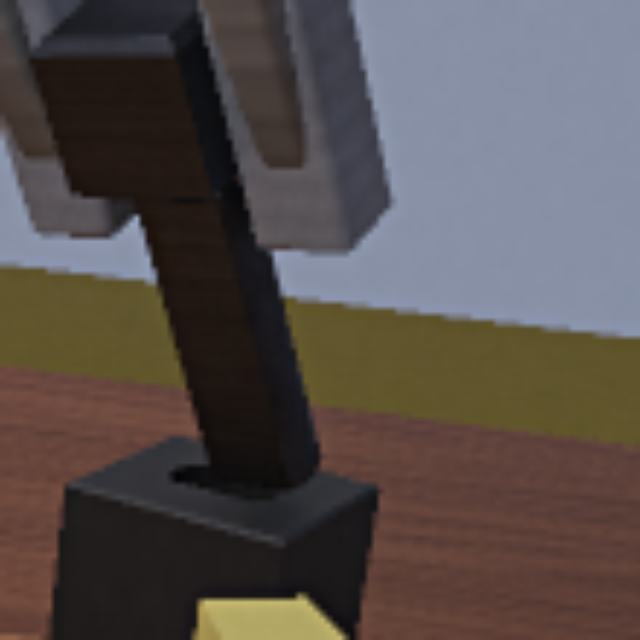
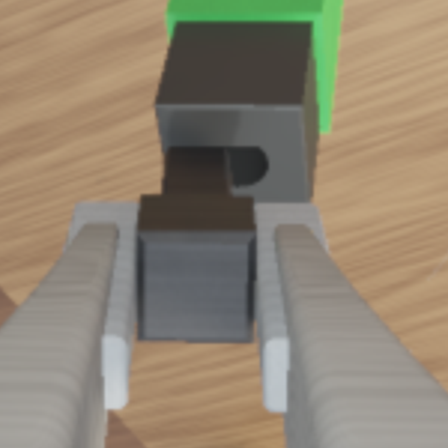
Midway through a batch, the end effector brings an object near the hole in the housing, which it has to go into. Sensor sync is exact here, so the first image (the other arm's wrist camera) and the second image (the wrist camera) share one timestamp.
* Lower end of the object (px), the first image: (267, 469)
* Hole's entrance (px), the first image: (225, 483)
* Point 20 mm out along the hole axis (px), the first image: (255, 256)
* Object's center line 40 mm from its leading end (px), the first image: (152, 34)
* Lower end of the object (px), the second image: (196, 163)
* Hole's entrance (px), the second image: (233, 162)
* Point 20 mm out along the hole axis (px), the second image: (214, 268)
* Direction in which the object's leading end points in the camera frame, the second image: [0.04, -0.25, 0.97]
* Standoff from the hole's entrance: 3 mm
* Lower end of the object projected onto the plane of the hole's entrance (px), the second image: (199, 150)
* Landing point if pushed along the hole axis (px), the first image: (263, 501)
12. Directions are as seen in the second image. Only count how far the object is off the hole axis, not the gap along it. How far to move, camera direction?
1 mm away from the camera.
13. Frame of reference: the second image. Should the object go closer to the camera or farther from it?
Farther
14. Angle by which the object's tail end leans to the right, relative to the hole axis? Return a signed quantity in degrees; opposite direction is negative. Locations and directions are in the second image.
4
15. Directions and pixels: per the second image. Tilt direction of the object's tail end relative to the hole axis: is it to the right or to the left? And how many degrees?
Right, 4 degrees
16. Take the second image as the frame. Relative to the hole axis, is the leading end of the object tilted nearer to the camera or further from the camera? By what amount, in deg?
Further, 26 degrees
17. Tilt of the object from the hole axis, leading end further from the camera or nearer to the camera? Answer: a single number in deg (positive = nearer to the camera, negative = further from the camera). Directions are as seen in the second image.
-26
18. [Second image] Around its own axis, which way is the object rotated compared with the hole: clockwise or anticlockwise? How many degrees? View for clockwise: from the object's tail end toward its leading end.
Clockwise, 5 degrees
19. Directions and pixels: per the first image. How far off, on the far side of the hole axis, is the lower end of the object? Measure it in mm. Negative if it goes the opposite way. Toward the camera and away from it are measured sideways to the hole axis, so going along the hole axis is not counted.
-4
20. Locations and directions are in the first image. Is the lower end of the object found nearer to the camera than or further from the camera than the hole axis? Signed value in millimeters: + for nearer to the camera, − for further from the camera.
4
